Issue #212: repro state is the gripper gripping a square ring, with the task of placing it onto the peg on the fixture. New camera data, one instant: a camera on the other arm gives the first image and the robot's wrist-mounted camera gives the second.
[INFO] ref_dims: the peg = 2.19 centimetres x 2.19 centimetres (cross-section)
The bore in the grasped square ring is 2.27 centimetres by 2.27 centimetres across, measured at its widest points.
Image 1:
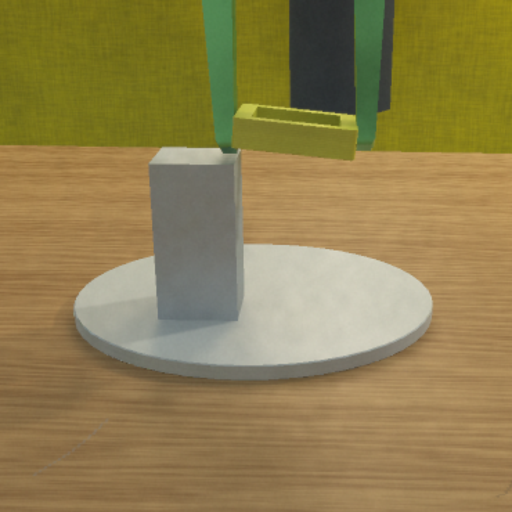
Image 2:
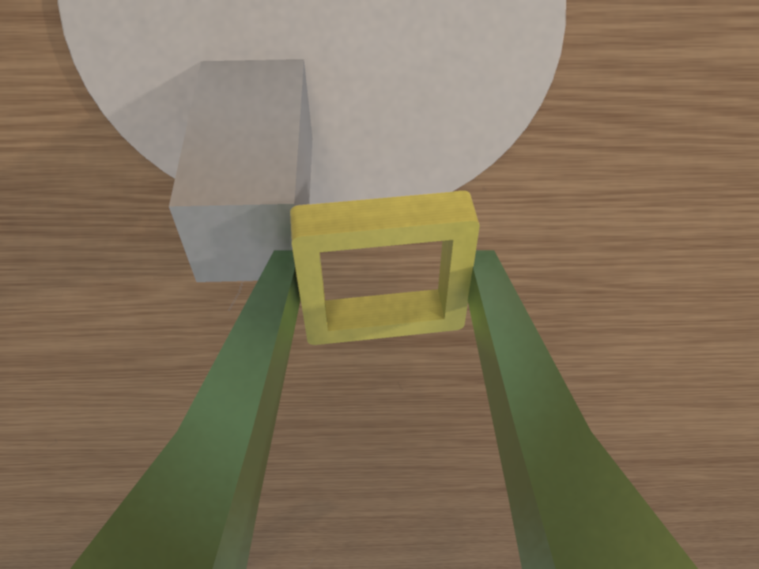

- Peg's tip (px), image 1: (196, 155)
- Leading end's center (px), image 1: (294, 145)
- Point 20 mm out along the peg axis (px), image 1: (193, 77)
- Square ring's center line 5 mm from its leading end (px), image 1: (296, 126)
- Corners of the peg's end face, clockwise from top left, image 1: (162, 147), (241, 148), (233, 164), (148, 163)
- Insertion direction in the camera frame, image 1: [-0.01, 0.91, 0.41]
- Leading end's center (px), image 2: (381, 257)
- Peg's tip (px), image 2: (242, 245)
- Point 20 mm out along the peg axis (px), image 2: (230, 335)
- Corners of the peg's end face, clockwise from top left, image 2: (168, 206), (294, 203), (305, 279), (196, 282)
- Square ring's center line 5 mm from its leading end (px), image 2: (384, 277)
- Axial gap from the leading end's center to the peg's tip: 3 mm
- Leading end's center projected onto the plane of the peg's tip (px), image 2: (381, 244)
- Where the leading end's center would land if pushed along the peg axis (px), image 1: (294, 157)
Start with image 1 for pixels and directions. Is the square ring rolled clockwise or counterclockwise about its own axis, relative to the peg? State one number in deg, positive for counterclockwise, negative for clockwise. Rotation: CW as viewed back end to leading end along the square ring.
0
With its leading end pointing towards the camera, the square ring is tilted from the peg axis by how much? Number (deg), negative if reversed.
2
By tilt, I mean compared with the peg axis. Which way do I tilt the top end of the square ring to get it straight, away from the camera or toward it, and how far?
Toward the camera, 2 degrees
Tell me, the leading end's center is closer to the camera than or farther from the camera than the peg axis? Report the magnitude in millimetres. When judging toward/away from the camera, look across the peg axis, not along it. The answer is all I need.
Closer, 3 mm
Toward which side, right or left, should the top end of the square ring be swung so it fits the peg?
left
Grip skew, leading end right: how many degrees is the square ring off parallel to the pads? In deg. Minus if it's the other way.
-7
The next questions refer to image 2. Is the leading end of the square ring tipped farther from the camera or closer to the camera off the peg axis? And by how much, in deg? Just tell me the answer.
Farther, 3°
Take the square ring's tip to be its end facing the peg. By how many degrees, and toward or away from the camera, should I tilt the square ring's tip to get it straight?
3 degrees, toward the camera.
